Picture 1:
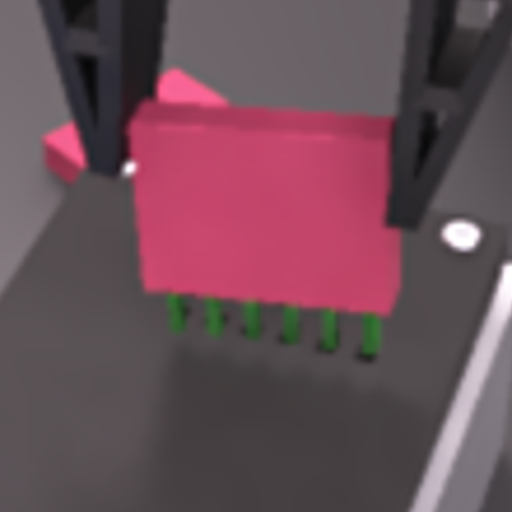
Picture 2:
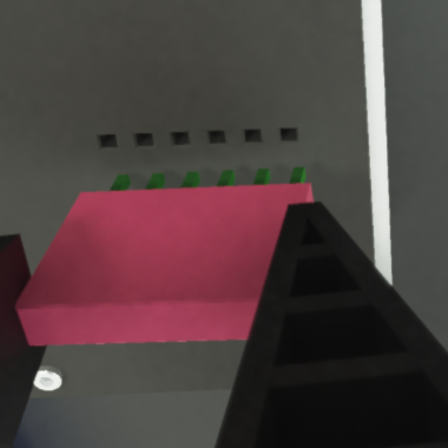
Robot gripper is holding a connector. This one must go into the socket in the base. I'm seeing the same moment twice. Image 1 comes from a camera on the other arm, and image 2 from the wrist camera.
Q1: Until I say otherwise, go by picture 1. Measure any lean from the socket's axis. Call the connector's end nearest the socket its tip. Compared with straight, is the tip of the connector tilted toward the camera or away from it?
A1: The tip is tilted 7.1° toward the camera.

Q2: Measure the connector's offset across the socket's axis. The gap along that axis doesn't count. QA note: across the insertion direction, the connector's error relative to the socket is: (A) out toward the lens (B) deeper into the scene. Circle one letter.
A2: A

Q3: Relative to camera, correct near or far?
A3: Far

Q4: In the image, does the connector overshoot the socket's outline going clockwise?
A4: No.

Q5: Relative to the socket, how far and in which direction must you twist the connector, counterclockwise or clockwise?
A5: Twist it 4.0° clockwise.

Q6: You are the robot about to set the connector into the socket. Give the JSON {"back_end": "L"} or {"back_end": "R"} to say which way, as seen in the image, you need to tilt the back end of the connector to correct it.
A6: {"back_end": "R"}
